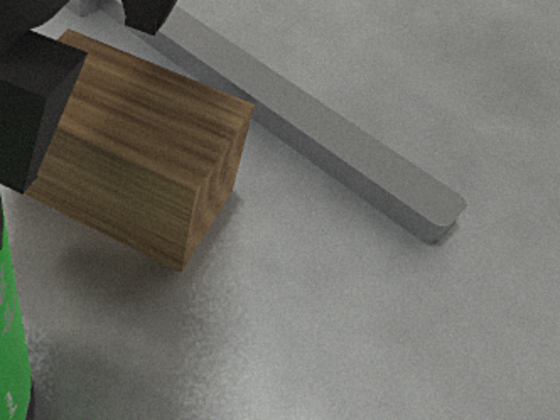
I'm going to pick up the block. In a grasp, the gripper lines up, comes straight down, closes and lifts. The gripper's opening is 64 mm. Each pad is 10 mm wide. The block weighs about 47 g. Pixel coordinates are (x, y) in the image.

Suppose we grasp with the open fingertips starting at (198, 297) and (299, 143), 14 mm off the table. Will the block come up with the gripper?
No
